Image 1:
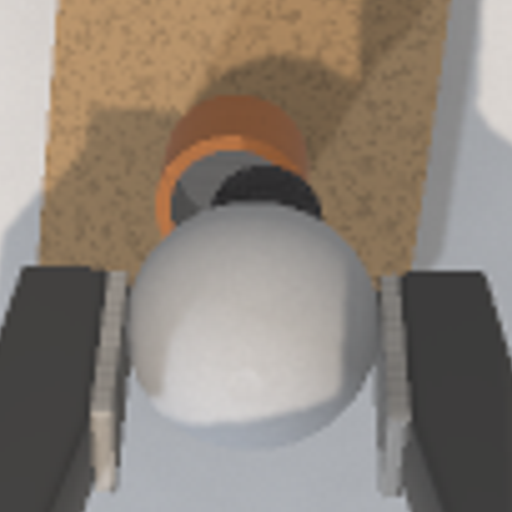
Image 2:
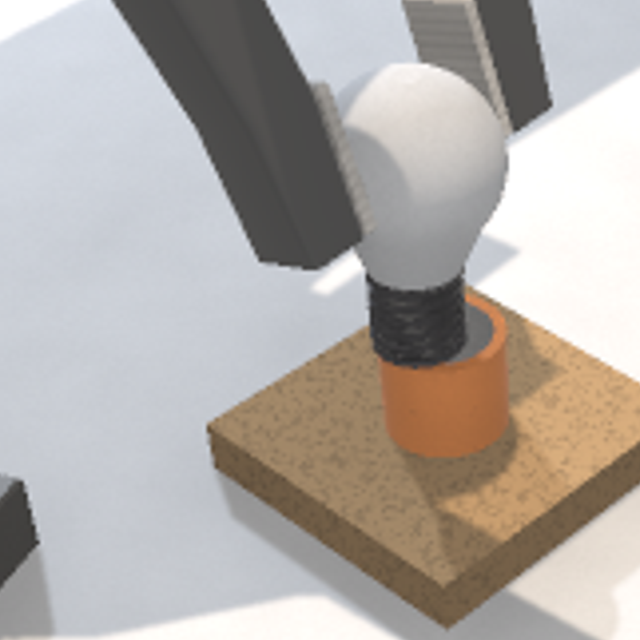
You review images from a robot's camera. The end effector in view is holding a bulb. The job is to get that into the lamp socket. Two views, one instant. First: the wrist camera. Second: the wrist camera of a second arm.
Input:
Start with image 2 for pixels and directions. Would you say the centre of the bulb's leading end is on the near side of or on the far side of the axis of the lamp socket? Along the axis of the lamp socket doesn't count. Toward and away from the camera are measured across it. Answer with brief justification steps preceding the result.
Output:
Image 2: leading end at [418, 341], lamp socket at [441, 331]
Image 1: leading end at [266, 215], lamp socket at [232, 207]
Let g be the gap along the axis, d the offset away from image 2's camera, and s the offset to the right in image 2
s ≈ -3.4 mm
In image 2 it looks -1.3 mm out along the axis: 0.79 g + 0.62 d = -1.3
In image 1 it looks 4.2 mm across the axis (right is positive): -0.68 d - 0.73 s = 4.2
Solving: g = 0.3 mm, d = -2.5 mm
Final answer: Near side
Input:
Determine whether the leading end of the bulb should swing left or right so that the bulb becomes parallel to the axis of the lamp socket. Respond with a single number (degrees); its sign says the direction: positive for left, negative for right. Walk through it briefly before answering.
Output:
Leading end at [418, 341]
30 mm back along its center line: [410, 162]
If it were straight, that would be at [405, 165]
The difference has a component of 5.5 px right
At about 7.53 px/mm, that's 5.5 / 7.53 = 0.7 mm
Its back end leans asin(0.7 / 30) = 1° that way, so its leading end points left
Final answer: -1
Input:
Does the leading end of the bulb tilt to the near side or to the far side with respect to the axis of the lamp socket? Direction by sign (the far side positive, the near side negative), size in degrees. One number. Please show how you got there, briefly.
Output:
Leading end at [418, 341]
30 mm back along its center line: [410, 162]
If it were straight, that would be at [405, 165]
The difference has a component of 3.4 px to the far side
At about 4.13 px/mm, that's 3.4 / 4.13 = 0.8 mm
Its back end leans asin(0.8 / 30) = 2° that way, so its leading end points to the near side
Final answer: -2
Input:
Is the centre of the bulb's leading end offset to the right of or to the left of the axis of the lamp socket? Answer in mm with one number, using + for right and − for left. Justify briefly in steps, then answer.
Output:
Leading end at [418, 341], lamp socket at [441, 331]
Gap along the axis ≈ 0.4 mm
Pushed straight in, it lands at [418, 343]
Its miss has a component of 23.8 px left
Scale that way ≈ 7.0 px/mm
Offset = 23.8 / 7.0 = 3.4 mm
Final answer: -3.4
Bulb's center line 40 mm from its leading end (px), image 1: [246, 370]
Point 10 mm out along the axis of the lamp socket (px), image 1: [229, 240]
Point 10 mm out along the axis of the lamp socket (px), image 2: [437, 275]
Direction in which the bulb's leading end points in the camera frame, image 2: [-0.04, 0.79, 0.61]
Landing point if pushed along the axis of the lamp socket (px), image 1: [266, 213]
